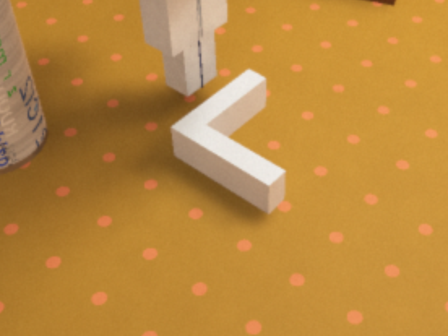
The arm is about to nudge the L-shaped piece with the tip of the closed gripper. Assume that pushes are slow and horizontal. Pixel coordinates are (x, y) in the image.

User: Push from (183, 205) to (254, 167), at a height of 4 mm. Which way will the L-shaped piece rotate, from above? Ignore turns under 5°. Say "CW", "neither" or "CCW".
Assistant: CCW

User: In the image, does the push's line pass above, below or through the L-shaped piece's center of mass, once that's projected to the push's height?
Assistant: Below it

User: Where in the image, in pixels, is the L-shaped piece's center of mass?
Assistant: (227, 138)

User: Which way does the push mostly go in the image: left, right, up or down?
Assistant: right
